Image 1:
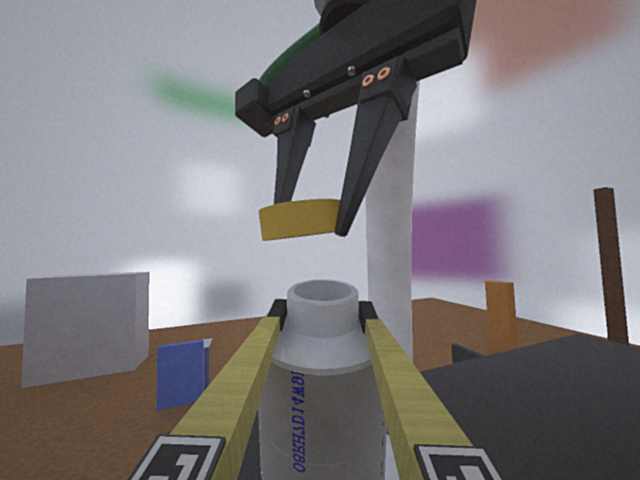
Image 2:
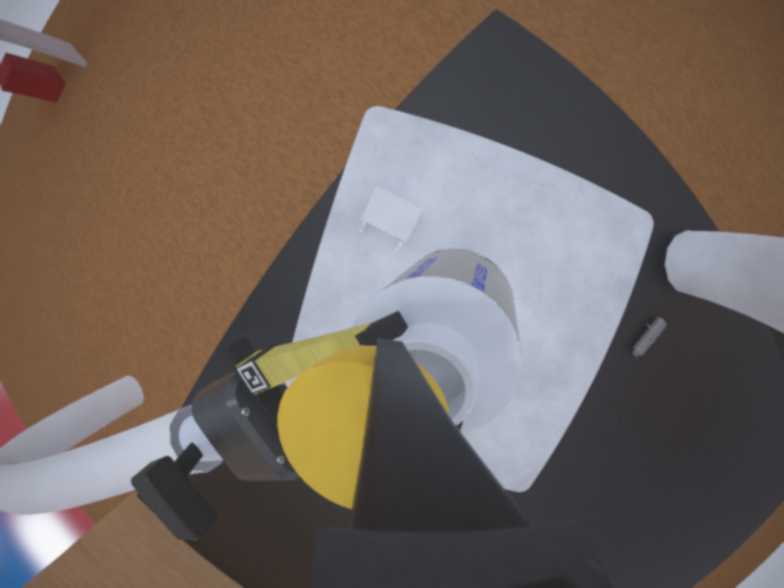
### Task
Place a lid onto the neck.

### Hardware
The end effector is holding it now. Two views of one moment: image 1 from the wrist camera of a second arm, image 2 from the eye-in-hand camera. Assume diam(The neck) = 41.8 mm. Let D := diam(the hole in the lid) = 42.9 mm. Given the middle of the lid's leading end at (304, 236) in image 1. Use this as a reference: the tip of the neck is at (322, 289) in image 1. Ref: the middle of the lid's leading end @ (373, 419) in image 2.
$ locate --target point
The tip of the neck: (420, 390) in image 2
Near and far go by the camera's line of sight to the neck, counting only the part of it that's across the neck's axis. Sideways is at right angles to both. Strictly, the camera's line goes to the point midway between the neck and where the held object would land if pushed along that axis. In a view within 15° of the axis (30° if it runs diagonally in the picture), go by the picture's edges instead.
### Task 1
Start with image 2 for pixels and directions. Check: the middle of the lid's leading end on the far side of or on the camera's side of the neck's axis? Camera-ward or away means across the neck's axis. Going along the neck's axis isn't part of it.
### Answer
camera's side
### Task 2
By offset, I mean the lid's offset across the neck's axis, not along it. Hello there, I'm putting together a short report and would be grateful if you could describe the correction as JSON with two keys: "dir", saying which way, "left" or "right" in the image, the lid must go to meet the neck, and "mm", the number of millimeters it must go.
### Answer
{"dir": "right", "mm": 10}
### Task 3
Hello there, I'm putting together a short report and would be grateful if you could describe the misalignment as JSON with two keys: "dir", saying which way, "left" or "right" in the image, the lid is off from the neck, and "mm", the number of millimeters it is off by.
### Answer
{"dir": "left", "mm": 10}
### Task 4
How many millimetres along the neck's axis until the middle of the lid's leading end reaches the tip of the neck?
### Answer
32 mm
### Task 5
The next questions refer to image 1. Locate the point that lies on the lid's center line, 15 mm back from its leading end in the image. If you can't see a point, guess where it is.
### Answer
(301, 209)
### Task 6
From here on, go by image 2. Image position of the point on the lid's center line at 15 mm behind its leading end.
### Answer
(355, 443)
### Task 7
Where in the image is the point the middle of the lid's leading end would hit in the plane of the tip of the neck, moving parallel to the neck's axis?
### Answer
(401, 371)
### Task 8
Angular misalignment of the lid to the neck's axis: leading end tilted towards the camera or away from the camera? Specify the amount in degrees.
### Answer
away, 9°
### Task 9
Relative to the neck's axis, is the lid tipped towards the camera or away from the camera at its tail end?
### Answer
towards
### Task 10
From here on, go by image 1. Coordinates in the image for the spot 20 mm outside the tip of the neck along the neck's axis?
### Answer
(322, 256)
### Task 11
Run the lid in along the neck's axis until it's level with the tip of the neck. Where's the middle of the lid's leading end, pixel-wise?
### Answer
(305, 291)
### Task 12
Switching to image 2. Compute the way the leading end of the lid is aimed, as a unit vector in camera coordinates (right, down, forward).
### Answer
[0.26, -0.11, 0.96]
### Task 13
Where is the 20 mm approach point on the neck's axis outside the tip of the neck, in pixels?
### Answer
(407, 420)
